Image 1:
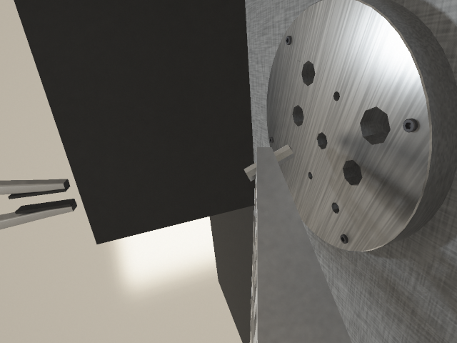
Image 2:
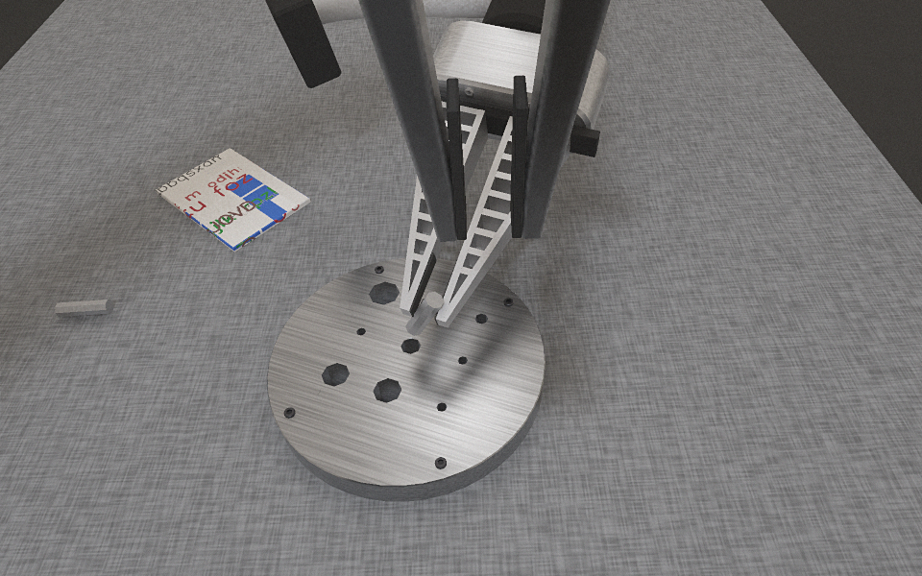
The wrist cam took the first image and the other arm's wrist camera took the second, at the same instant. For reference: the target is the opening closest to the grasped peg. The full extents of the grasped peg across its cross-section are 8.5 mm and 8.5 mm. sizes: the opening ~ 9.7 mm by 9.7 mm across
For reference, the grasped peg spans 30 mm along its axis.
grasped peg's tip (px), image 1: (290, 150)
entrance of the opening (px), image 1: (321, 140)
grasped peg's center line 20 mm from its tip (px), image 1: (261, 166)
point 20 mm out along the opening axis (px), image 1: (292, 146)
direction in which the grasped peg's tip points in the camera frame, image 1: [0.87, -0.49, -0.07]
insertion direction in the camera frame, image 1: [0.94, -0.20, 0.28]
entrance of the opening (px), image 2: (410, 345)
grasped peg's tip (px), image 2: (414, 327)
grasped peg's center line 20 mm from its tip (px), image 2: (427, 309)
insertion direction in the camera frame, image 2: [0.04, 0.67, 0.74]
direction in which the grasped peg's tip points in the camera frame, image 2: [-0.38, 0.48, 0.79]
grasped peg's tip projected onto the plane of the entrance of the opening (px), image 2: (417, 350)
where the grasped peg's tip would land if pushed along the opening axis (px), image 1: (318, 145)
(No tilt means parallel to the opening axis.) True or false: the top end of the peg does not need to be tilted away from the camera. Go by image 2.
False
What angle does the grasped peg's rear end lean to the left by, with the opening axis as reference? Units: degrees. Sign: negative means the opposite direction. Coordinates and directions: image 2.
-22
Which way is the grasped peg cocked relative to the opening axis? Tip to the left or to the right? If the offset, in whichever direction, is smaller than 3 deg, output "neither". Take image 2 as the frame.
left
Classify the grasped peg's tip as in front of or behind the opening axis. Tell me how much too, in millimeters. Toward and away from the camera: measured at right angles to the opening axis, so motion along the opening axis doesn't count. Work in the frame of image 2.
4 mm in front
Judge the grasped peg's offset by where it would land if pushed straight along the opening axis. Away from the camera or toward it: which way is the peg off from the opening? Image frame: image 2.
toward
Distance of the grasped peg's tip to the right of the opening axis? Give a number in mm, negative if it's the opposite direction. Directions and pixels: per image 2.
+3
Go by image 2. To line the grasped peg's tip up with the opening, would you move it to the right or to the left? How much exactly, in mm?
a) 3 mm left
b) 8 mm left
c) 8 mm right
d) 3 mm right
a
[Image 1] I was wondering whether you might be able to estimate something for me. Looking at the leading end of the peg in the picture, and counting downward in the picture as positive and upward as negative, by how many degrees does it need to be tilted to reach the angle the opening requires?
+19°
